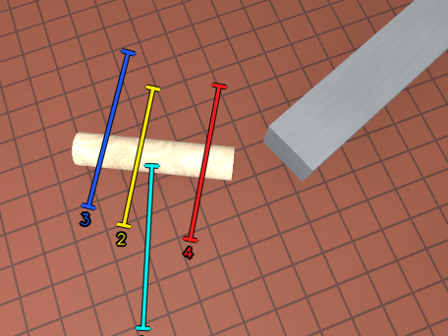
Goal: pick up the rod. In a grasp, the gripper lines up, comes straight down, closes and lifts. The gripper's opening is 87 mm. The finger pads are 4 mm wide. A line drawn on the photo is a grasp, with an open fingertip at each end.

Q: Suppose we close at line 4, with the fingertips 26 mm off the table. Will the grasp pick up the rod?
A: No.
